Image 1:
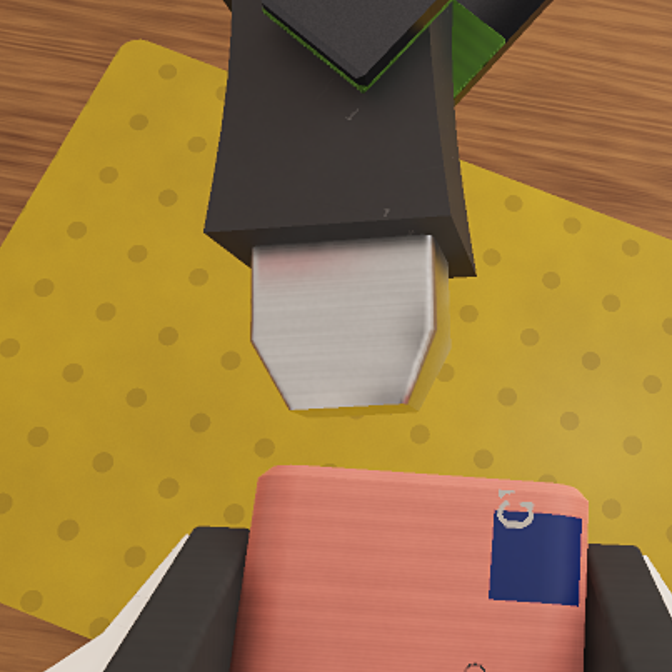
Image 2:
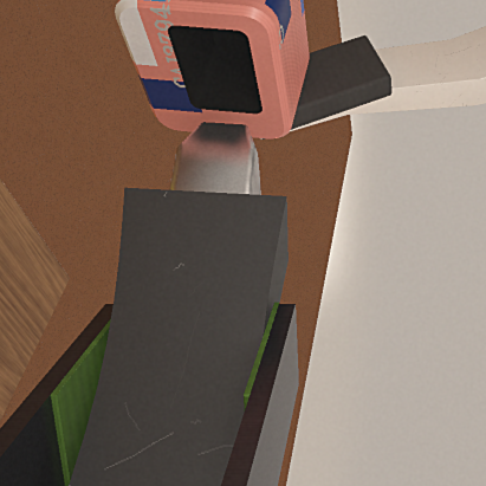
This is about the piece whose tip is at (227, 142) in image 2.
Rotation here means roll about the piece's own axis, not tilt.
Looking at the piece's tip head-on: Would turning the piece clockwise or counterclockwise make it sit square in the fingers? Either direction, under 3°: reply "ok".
clockwise
